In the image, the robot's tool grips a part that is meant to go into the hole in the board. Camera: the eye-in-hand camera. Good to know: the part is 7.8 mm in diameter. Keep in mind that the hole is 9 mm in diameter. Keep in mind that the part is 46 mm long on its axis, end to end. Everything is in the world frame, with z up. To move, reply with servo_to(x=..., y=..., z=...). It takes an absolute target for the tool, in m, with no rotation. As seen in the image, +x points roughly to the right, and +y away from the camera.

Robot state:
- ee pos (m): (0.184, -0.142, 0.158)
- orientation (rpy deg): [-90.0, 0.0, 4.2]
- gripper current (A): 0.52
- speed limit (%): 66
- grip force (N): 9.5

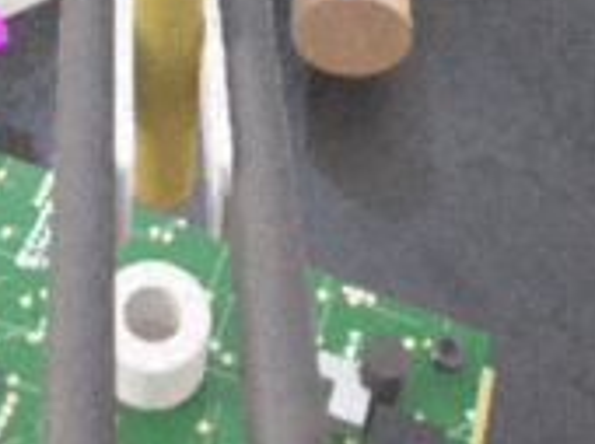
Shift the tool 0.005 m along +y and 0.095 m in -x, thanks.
servo_to(x=0.089, y=-0.137, z=0.158)

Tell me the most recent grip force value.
9.5 N

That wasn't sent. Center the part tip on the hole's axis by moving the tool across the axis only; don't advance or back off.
servo_to(x=0.183, y=-0.139, z=0.158)
